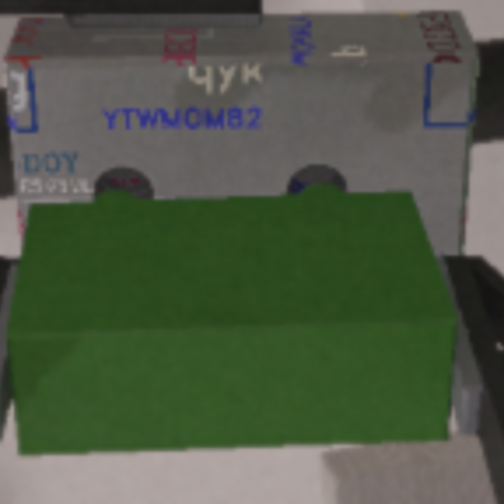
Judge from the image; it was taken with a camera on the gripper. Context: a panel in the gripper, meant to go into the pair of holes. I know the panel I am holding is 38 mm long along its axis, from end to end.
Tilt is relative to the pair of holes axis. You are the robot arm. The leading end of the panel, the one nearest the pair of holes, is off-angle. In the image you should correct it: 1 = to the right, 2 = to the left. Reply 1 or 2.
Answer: 1

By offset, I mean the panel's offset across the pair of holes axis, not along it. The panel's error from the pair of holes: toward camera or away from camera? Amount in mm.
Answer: Toward camera, 2 mm.

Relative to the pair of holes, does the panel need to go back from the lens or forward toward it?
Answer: Back from the lens, 2 mm.
